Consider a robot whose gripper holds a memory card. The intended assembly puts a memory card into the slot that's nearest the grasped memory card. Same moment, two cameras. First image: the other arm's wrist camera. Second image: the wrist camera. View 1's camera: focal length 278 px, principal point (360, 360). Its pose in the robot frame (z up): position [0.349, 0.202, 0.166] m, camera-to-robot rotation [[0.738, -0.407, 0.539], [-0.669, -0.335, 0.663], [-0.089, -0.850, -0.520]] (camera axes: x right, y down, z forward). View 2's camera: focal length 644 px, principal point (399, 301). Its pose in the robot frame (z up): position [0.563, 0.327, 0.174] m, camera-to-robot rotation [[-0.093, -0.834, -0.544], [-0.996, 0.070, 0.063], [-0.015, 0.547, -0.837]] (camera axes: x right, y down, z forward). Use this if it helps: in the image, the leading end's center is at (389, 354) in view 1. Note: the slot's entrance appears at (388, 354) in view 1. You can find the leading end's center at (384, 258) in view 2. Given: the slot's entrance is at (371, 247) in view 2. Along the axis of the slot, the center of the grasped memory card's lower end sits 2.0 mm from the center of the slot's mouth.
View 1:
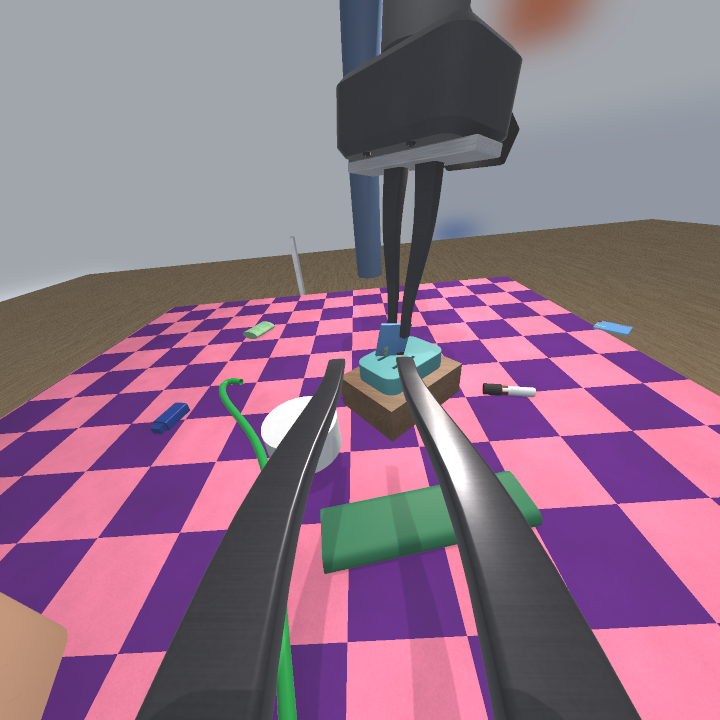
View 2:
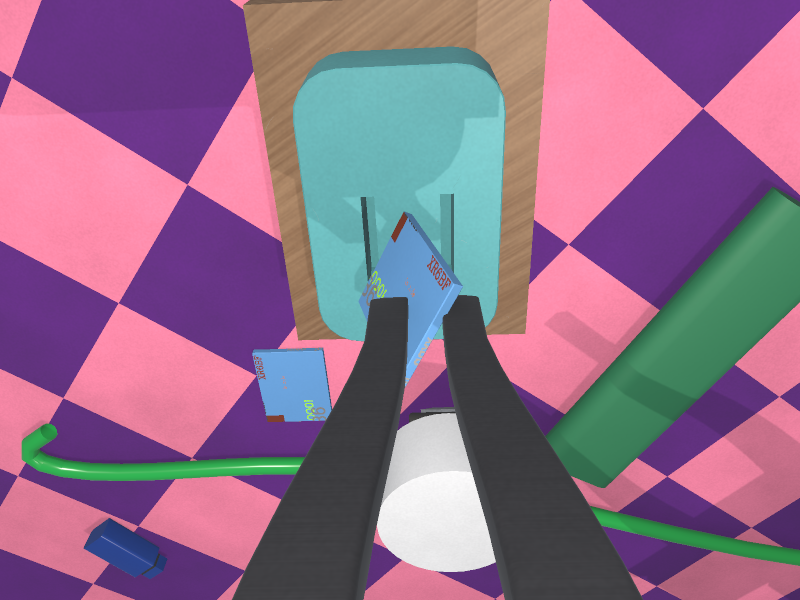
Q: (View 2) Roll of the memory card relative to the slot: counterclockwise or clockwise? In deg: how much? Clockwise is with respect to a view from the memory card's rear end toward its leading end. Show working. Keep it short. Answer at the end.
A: Across its leading end, its midline runs from (362, 301) to (407, 212)
Matched to the slot, that would run from (387, 302) to (380, 210)
So it's rolled about 30° clockwise
So: Clockwise, 30°
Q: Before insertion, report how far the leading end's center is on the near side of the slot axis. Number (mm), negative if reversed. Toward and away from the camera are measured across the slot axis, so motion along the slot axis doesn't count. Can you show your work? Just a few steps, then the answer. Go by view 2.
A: View 2: leading end at (384, 258), slot at (371, 247)
View 1: leading end at (389, 354), slot at (388, 354)
Let g be the gap along the axis, d the offset away from view 2's camera, and s the offset to the right in view 2
s ≈ 3.1 mm
In view 2 it looks 2.1 mm out along the axis: 0.48 g + 0.88 d - 0.02 s = 2.1
In view 1 it looks 0.0 mm out along the axis: 0.86 g - 0.29 d - 0.42 s = 0.0
Solving: g = 2.0 mm, d = 1.4 mm
So: -1.4
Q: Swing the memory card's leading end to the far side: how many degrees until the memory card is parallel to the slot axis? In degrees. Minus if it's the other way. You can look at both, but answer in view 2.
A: -2
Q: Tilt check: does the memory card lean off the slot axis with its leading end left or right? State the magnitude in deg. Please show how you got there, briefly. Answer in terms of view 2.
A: Leading end at (384, 258)
30 mm back along its center line: (425, 332)
If it were straight, that would be at (378, 337)
The difference has a component of 46.1 px right
At about 5.33 px/mm, that's 46.1 / 5.33 = 8.6 mm
Its rear end leans asin(8.6 / 30) = 17° that way, so its leading end points left
So: Left, 17°
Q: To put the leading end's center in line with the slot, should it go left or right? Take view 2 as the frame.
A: Left
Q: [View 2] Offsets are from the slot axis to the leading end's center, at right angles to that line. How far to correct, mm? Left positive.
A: 3.1 mm
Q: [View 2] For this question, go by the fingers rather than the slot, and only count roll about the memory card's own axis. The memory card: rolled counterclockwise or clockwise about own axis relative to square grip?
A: Clockwise
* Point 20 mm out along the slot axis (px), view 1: (387, 333)
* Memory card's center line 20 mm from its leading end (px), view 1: (393, 336)
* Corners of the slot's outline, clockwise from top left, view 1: (376, 360), (397, 348), (400, 349), (379, 361)
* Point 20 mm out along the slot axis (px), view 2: (366, 295)
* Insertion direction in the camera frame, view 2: [0.02, -0.55, 0.84]
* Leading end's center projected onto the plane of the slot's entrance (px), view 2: (384, 254)
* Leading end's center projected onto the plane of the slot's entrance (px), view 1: (389, 356)
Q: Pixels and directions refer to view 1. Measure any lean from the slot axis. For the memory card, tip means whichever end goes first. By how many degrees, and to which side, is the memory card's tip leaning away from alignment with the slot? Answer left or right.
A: 11 degrees, left
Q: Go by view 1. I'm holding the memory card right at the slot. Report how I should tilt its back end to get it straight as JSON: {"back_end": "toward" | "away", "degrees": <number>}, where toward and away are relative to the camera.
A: {"back_end": "away", "degrees": 13}
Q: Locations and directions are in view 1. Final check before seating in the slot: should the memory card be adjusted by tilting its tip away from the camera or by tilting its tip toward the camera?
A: It should be adjusted by tilting its tip 13° toward the camera.
